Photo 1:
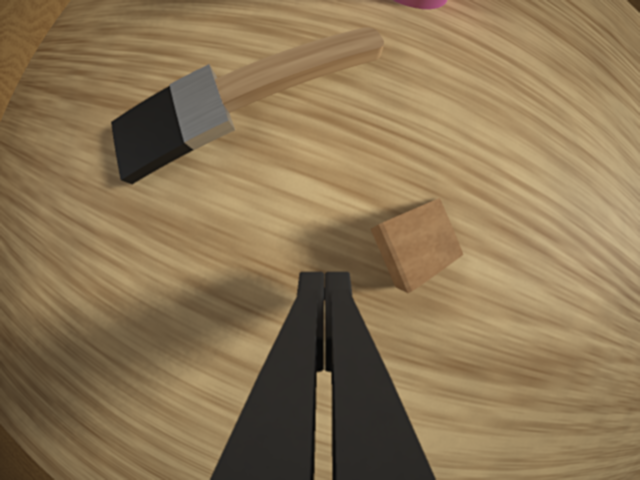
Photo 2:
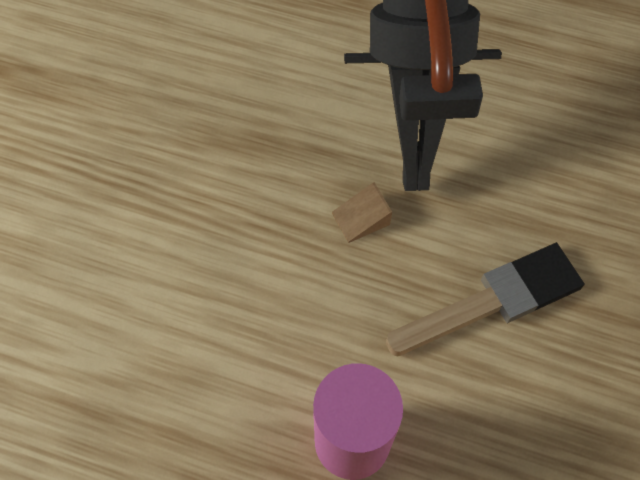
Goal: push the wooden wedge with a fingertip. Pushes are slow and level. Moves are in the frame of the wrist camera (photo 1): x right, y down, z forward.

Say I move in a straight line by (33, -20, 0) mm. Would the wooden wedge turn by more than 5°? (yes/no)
yes
